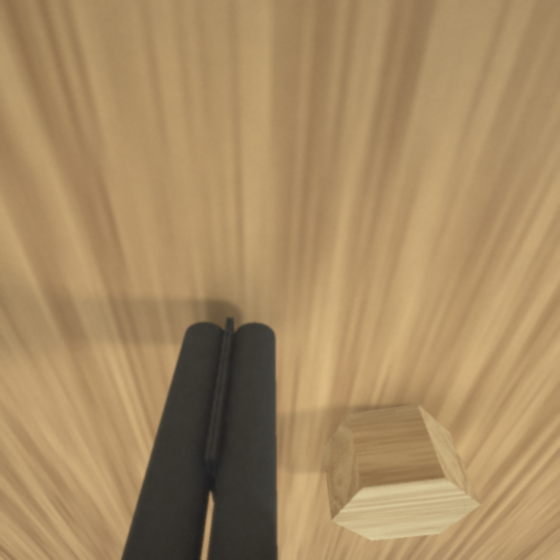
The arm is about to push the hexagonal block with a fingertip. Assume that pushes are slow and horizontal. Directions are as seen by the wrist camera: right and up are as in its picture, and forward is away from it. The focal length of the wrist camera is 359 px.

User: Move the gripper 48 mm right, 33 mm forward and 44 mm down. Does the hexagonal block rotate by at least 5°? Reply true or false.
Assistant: false

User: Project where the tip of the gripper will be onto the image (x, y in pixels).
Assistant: [378, 447]

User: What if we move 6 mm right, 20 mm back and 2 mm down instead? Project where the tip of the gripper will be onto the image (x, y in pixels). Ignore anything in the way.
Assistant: [245, 366]

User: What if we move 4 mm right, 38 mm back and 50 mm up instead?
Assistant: [222, 71]

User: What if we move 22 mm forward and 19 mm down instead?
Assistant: [240, 387]
